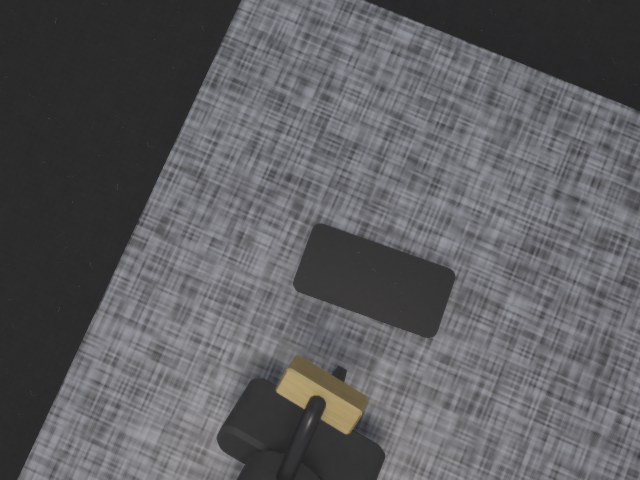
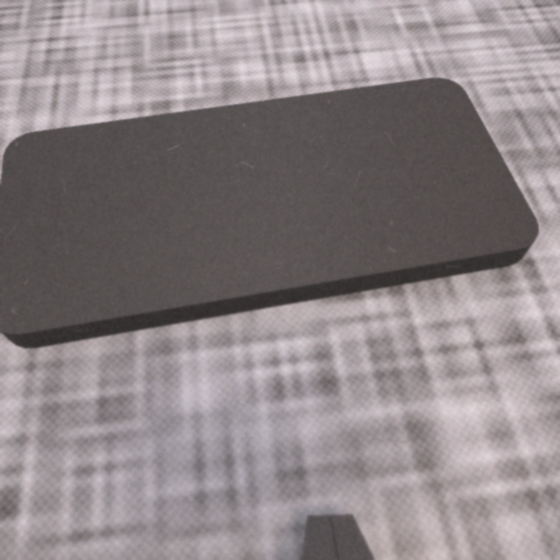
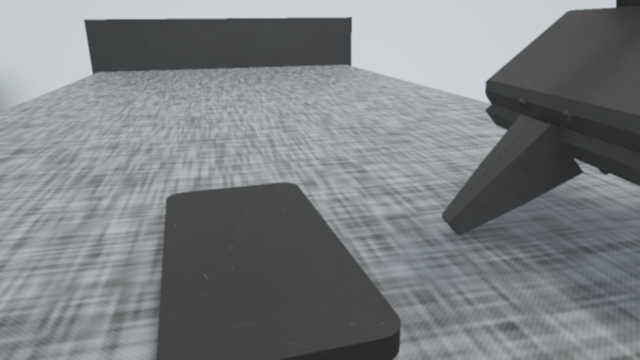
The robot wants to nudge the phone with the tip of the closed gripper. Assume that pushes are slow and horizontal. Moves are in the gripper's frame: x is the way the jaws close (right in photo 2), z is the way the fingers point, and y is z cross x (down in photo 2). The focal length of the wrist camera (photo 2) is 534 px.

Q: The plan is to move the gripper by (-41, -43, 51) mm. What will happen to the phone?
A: It slides, and turns clockwise by about 15° (seen from above).
